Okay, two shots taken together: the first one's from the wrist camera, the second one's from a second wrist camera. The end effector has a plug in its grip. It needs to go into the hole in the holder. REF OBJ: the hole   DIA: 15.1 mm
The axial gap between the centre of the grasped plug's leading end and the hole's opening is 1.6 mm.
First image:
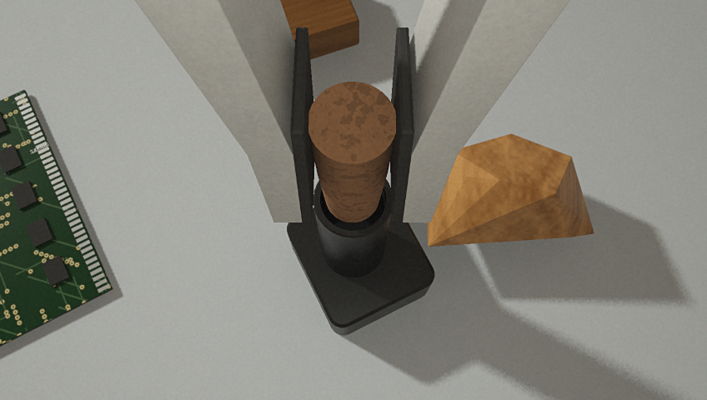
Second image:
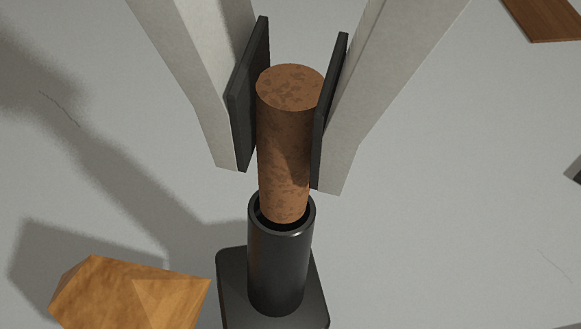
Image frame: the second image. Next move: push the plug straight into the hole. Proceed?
Yes. It's lined up and straight, so slide it straight in.
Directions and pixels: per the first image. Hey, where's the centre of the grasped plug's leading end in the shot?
[352, 196]
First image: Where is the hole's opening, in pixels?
[353, 198]
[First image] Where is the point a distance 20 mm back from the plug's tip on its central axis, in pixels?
[352, 165]
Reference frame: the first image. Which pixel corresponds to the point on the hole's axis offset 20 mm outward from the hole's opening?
[353, 168]
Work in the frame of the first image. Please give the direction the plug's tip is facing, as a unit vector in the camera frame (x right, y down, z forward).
[0.00, 0.31, 0.95]
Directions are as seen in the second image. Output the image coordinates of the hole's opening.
[282, 208]
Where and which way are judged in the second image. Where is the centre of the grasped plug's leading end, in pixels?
[282, 204]
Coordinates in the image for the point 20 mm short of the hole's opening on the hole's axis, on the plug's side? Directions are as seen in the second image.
[285, 157]
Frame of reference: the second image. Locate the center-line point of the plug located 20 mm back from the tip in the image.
[286, 153]
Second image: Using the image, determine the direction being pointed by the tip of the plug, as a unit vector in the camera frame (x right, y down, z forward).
[-0.05, 0.66, 0.75]
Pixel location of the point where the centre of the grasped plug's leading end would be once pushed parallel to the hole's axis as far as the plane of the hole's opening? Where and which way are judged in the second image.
[282, 208]
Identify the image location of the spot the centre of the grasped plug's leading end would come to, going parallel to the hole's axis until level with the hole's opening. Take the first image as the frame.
[352, 198]
